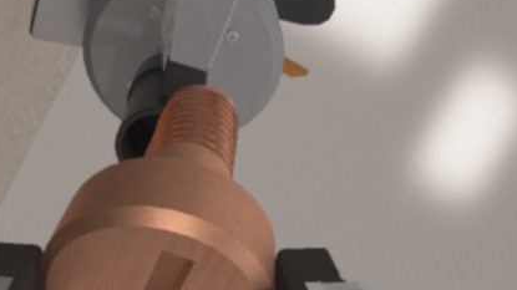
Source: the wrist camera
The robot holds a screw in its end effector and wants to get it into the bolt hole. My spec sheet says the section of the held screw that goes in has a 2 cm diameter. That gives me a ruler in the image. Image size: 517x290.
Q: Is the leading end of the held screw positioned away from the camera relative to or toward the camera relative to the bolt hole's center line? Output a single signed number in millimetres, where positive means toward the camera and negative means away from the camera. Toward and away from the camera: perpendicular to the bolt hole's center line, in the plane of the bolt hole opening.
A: 14.1
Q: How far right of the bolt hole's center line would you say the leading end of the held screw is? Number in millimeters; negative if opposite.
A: 10.9
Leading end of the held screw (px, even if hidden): [201, 118]
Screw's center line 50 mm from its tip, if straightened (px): [199, 220]
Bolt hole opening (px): [157, 148]
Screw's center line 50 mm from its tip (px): [169, 240]
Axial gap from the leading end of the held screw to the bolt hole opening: 9.2 mm
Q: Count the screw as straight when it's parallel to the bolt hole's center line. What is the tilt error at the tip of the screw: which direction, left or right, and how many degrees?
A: Right, 5.4°
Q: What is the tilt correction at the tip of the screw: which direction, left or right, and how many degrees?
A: Left, 5.4°
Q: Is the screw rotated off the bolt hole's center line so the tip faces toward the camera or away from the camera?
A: Toward
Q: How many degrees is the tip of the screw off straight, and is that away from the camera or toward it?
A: 6.0°, toward the camera
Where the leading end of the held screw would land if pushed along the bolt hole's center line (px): [201, 106]
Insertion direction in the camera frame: [0.08, -0.33, 0.94]
